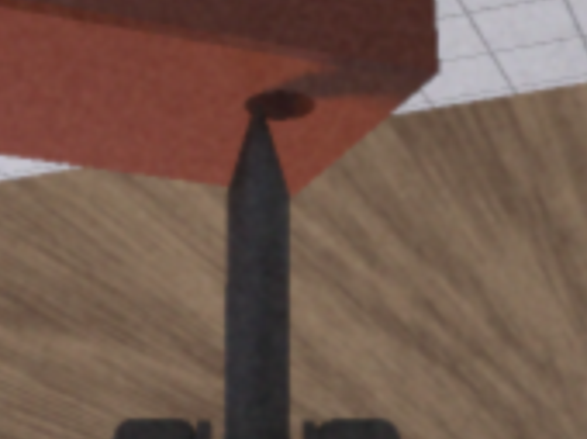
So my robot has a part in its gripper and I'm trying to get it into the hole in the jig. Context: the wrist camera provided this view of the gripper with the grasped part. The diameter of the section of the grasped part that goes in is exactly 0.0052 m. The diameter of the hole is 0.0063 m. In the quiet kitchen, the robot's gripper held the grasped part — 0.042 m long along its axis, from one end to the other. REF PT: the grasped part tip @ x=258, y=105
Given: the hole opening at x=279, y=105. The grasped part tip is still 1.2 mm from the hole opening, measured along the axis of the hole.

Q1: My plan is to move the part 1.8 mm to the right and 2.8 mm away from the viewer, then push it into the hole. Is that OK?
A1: Not yet. Tilt the part's back end 2° toward the viewer, pivoting on its tip. Then make that move, and push it straight in.
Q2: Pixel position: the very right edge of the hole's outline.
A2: x=316, y=105
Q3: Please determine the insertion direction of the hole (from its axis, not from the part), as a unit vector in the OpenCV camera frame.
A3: [0.00, -0.92, 0.39]
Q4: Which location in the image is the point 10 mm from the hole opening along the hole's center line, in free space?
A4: x=280, y=215
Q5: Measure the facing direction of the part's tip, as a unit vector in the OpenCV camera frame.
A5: [0.00, -0.94, 0.35]
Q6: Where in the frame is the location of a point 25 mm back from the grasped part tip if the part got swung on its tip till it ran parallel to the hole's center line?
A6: x=258, y=404
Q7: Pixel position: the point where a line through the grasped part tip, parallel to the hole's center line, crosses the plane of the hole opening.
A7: x=258, y=92
